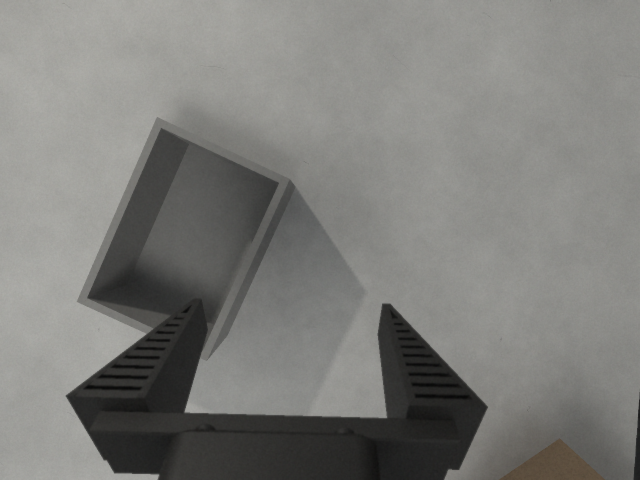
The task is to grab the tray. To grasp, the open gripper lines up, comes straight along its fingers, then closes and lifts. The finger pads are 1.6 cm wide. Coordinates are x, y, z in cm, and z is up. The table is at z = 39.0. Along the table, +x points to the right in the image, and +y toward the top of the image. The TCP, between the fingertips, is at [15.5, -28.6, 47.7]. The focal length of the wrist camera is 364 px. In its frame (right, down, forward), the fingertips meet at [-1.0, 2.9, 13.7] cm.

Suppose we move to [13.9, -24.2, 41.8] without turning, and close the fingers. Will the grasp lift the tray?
Yes

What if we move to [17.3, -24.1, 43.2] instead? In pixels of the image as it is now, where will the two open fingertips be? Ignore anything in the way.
[269, 202] and [402, 205]

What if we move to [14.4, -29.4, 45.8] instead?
[194, 322] and [347, 326]

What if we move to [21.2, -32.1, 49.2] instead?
[360, 429] and [554, 434]

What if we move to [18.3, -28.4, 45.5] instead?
[285, 298] and [436, 302]

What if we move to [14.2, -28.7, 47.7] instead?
[172, 316] and [347, 321]

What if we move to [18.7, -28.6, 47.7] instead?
[290, 314] and [465, 319]

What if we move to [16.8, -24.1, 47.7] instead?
[238, 195] and [416, 200]
